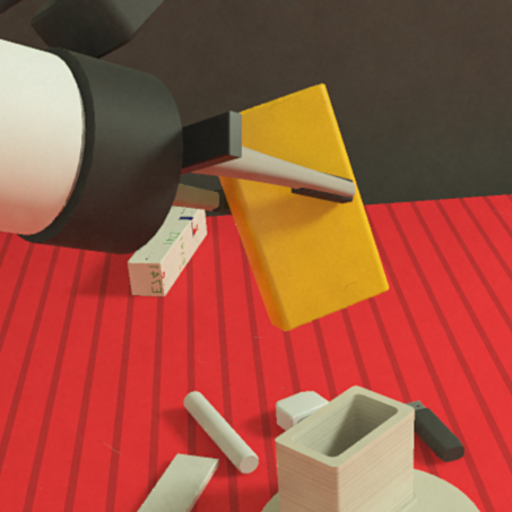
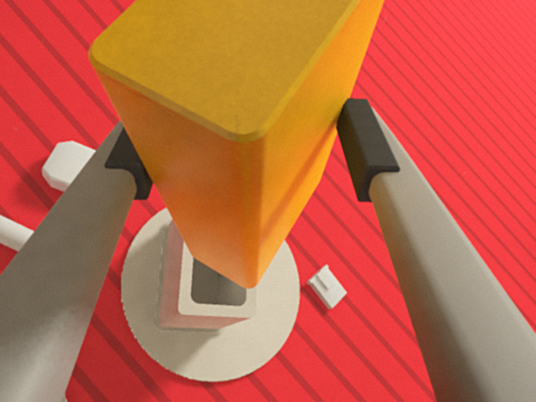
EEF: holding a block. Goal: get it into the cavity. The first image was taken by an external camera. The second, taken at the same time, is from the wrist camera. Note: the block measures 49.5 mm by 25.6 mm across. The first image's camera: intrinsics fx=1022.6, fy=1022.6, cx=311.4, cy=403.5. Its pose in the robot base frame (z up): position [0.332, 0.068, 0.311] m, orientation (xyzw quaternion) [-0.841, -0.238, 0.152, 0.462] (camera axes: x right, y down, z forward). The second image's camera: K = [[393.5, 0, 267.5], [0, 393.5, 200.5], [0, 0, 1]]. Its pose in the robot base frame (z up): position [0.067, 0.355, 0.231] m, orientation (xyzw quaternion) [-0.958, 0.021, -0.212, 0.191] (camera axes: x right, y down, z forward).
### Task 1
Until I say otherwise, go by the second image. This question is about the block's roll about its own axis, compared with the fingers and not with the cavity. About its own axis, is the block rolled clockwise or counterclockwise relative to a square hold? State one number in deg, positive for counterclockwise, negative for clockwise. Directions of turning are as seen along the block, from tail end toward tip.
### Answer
-31
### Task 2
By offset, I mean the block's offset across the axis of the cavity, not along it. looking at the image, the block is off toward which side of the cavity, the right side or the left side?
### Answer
the left side
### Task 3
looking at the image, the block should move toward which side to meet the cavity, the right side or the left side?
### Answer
the right side
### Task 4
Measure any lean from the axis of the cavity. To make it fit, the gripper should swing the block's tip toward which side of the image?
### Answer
Left
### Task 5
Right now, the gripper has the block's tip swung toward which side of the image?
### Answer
Right
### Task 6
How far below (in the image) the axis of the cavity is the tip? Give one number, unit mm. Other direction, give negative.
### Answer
3.0
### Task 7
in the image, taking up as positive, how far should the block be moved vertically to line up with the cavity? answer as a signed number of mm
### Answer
+3.0 mm
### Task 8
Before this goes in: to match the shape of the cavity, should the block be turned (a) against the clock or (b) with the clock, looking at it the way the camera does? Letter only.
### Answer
a
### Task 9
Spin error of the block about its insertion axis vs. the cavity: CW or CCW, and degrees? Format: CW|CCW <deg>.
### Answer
CW 31
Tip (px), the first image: (329, 307)
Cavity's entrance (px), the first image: (346, 424)
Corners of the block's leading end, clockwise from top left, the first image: (271, 324), (370, 284), (389, 289), (285, 331)
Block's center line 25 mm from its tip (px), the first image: (311, 252)
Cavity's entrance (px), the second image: (221, 251)
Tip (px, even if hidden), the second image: (258, 211)
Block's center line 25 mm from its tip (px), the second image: (259, 179)
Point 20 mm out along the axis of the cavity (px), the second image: (234, 238)
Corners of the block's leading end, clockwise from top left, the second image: (263, 144), (321, 174), (251, 290), (188, 252)
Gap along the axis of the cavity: 59.2 mm
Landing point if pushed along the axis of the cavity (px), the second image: (210, 256)
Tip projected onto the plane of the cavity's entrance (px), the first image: (333, 423)
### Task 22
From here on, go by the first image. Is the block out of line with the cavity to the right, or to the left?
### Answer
left
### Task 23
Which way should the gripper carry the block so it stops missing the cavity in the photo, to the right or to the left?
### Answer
It should carry it to the right.
